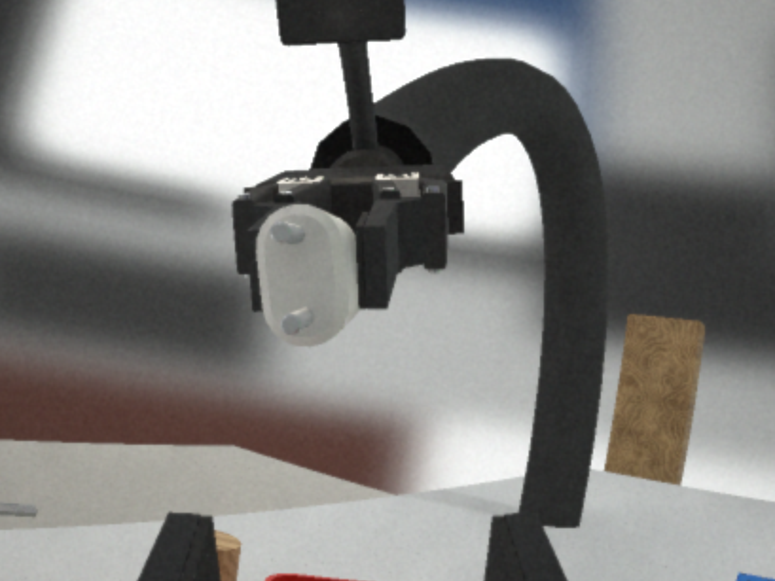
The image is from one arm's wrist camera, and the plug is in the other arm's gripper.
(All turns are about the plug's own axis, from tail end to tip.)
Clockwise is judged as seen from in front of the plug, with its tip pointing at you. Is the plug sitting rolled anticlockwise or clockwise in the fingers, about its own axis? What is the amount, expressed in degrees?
anticlockwise, 5°
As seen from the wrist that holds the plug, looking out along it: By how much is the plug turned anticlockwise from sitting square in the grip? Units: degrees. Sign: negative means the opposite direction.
-5
